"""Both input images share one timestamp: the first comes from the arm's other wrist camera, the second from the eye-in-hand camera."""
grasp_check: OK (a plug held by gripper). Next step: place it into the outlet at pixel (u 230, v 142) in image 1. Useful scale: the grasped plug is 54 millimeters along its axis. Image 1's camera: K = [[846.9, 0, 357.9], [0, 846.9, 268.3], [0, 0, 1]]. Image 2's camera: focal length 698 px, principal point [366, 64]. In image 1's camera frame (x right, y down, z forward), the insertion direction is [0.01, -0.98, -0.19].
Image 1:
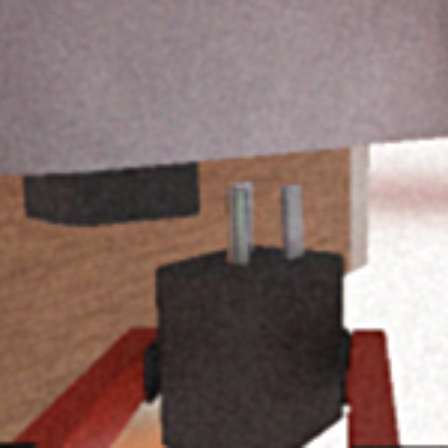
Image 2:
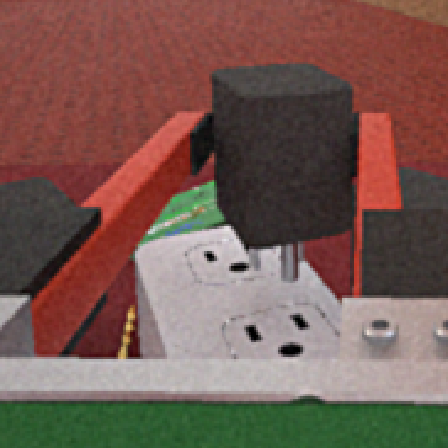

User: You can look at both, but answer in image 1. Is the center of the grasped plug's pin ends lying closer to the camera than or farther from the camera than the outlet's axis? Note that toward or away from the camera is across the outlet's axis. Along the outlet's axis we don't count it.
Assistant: farther
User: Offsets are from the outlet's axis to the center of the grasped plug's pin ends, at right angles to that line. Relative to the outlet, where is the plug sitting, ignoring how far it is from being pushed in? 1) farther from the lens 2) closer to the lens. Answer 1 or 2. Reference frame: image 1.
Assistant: 1
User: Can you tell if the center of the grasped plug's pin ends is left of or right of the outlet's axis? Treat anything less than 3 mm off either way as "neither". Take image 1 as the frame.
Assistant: right
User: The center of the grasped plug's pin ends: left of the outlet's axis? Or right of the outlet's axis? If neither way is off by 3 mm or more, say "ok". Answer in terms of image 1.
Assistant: right
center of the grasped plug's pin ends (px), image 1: [253, 186]
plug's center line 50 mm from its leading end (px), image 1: [256, 414]
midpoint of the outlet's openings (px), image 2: [283, 337]
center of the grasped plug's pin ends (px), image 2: [282, 270]
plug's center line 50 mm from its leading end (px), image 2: [279, 91]
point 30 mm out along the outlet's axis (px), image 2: [281, 226]
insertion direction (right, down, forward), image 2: [-0.01, 0.98, 0.19]
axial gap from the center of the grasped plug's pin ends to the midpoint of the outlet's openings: 9.8 mm
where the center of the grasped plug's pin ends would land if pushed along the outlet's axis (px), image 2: [283, 303]
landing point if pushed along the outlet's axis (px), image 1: [252, 138]
